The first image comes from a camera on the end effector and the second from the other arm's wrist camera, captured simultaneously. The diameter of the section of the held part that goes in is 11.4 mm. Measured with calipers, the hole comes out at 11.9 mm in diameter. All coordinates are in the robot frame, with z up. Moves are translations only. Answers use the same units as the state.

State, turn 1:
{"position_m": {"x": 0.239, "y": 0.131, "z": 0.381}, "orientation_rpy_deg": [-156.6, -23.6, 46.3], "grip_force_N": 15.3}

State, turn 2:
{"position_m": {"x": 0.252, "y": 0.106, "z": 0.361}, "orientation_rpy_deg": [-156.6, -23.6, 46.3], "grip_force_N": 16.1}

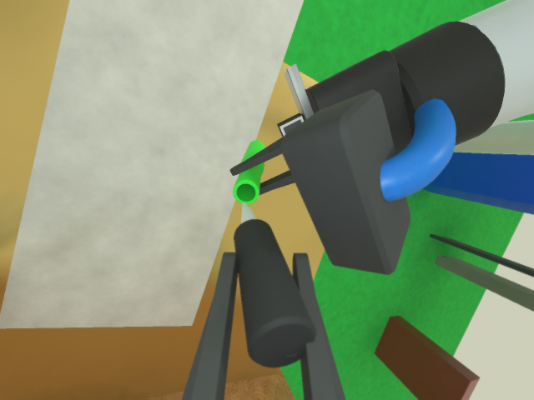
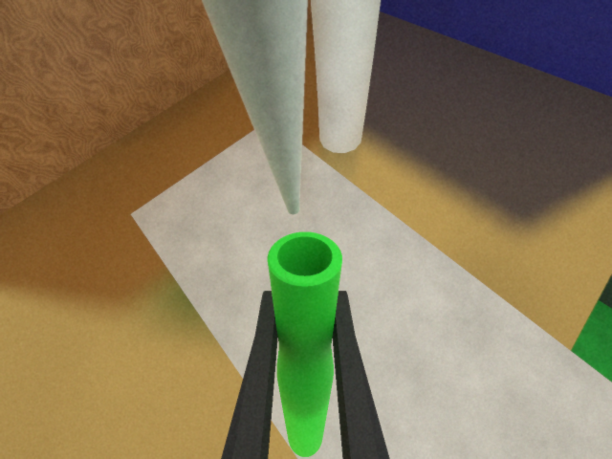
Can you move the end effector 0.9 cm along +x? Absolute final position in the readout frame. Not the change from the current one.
{"x": 0.261, "y": 0.106, "z": 0.361}
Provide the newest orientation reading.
[-156.6, -23.6, 46.3]
